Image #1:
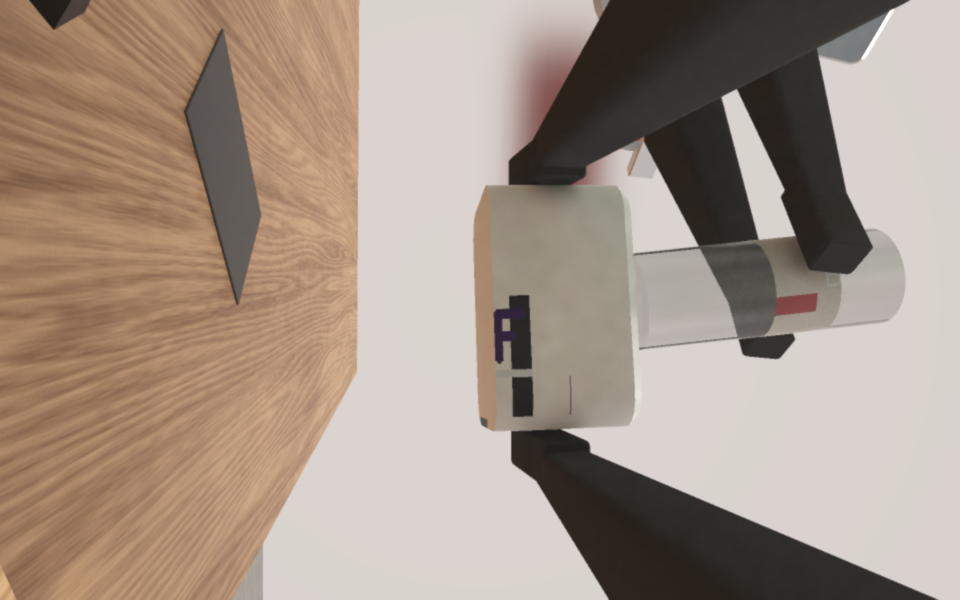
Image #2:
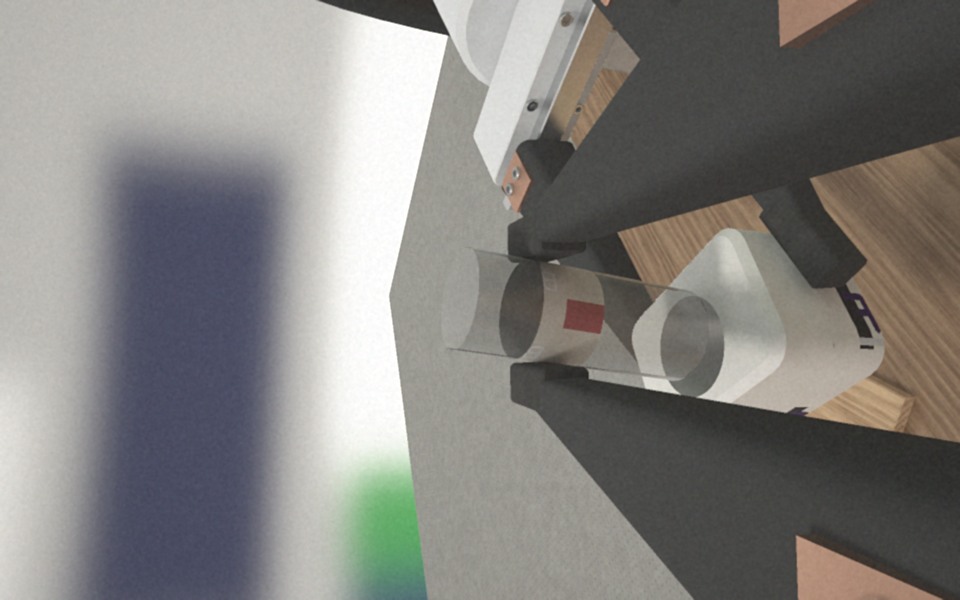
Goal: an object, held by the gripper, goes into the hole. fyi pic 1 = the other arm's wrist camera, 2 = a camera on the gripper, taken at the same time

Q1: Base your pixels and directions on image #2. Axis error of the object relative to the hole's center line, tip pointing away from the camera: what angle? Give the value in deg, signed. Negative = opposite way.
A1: 2.0
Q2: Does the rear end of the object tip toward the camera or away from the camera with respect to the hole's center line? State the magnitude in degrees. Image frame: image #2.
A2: 2.0° toward
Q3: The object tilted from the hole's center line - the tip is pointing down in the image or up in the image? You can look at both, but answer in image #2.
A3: Down
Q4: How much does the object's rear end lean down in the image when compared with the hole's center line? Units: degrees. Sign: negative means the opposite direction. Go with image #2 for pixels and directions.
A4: -5.5
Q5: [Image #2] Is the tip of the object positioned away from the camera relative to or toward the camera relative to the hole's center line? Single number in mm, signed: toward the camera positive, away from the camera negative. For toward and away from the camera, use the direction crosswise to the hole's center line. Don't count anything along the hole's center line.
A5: 1.8
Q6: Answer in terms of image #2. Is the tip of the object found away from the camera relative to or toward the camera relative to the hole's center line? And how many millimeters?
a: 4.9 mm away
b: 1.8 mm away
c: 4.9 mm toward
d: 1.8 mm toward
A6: d
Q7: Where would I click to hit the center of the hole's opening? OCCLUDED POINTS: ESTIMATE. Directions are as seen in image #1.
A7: [610, 315]
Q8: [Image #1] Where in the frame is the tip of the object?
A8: [629, 302]
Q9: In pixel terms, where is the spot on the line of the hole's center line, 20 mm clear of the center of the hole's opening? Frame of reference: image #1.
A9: [694, 313]
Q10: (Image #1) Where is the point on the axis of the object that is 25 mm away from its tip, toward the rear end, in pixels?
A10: [735, 290]
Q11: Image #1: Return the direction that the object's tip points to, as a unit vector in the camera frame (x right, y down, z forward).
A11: [-0.99, 0.11, -0.05]
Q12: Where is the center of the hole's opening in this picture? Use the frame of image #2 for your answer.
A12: [690, 346]
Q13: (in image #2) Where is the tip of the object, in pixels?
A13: [680, 335]
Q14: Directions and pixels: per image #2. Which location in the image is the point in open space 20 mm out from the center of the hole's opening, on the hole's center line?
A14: [619, 343]
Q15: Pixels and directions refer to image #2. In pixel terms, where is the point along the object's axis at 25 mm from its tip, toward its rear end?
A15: [592, 320]
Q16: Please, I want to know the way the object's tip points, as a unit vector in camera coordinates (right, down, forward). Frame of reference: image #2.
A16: [0.92, 0.15, 0.36]
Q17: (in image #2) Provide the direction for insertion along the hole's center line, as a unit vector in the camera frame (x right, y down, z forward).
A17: [0.94, 0.06, 0.33]
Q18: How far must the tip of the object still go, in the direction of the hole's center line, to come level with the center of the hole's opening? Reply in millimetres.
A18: 4.2 mm
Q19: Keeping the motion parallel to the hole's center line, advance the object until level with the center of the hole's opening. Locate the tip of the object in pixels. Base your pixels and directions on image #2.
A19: [695, 336]
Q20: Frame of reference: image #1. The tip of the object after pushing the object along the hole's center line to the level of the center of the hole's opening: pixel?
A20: [611, 302]
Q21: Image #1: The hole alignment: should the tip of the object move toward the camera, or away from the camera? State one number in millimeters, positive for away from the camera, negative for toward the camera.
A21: 0.9
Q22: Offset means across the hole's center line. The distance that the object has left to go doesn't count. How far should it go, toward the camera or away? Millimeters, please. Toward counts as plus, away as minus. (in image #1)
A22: -0.9 mm
